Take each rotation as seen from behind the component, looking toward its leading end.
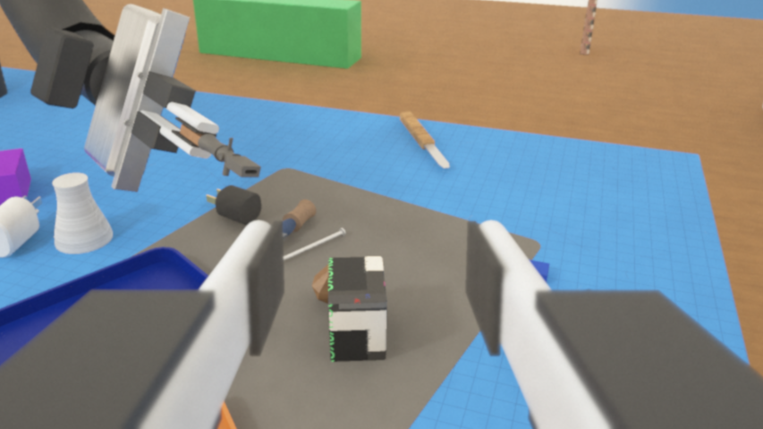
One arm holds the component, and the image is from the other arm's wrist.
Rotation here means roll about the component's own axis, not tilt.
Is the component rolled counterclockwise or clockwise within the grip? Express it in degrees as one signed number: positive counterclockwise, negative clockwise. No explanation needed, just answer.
-8
